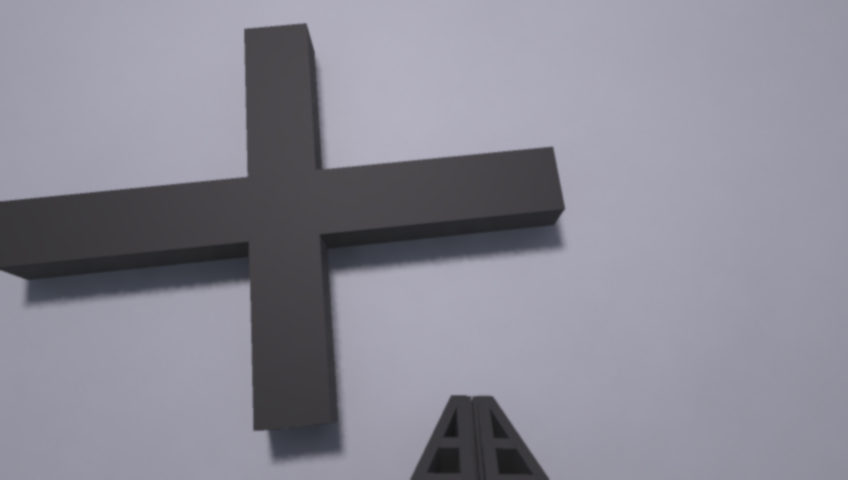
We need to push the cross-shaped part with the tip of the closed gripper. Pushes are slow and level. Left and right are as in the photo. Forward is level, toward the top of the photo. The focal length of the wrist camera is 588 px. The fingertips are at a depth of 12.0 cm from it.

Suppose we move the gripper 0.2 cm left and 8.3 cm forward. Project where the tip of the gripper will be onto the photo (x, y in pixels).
(456, 67)

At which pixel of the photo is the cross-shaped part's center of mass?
(288, 213)

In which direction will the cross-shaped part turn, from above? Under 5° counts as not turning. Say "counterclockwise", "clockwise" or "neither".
counterclockwise

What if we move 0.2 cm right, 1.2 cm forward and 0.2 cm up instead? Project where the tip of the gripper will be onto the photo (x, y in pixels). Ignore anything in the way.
(479, 357)

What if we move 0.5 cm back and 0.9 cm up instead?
(474, 446)

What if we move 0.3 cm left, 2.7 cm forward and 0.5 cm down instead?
(452, 293)
